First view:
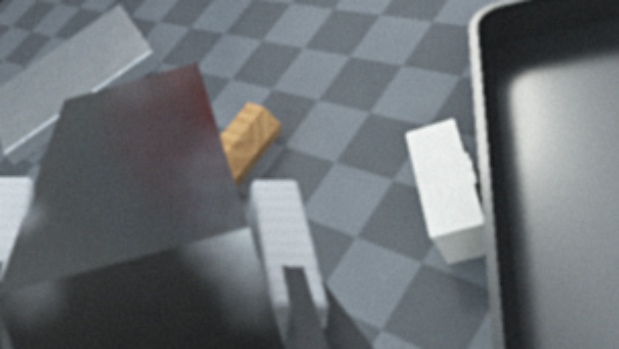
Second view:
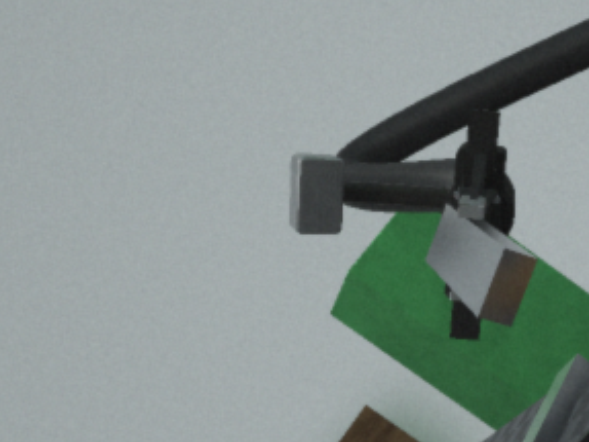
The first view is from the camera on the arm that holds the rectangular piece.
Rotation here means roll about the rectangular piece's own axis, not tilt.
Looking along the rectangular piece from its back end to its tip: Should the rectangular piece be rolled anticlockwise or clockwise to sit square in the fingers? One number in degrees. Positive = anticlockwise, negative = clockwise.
-16

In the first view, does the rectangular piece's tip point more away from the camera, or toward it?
Away
